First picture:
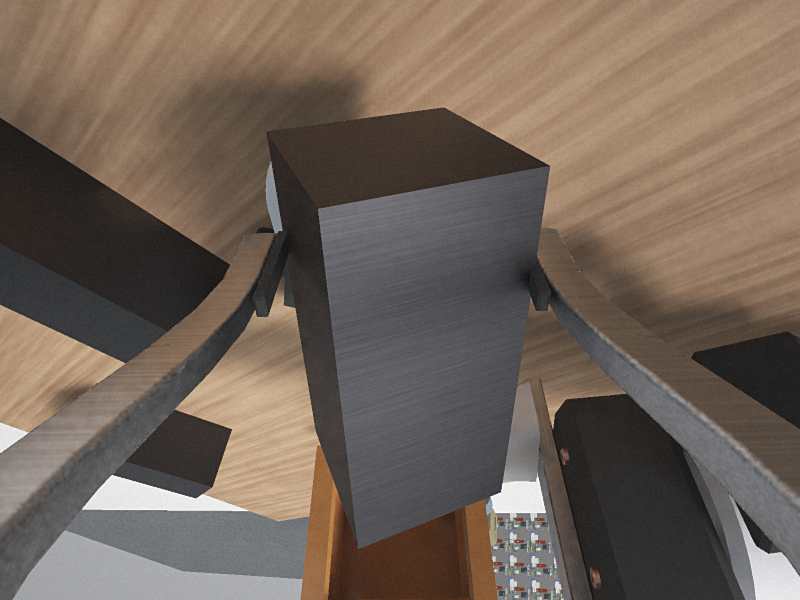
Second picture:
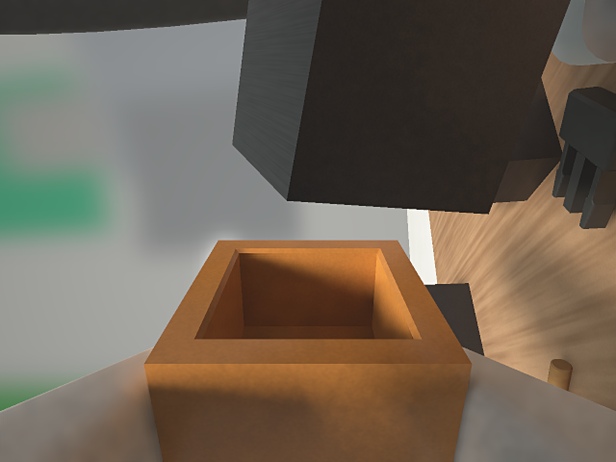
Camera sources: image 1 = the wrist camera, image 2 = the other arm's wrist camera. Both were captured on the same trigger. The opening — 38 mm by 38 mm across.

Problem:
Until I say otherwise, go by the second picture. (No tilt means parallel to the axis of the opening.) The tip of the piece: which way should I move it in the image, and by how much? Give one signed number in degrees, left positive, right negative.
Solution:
-11°
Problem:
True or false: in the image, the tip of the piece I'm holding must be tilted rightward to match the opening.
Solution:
True
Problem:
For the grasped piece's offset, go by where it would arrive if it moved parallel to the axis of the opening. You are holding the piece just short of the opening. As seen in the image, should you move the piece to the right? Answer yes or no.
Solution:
No
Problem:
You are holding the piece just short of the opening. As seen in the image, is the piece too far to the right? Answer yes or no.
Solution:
Yes
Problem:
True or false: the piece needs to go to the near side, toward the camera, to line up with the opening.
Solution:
False
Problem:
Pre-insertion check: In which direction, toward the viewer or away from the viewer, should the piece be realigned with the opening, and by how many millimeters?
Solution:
Away from the viewer, 1.5 mm
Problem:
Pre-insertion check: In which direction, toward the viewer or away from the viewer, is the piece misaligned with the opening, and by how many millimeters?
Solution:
Toward the viewer, 1.5 mm
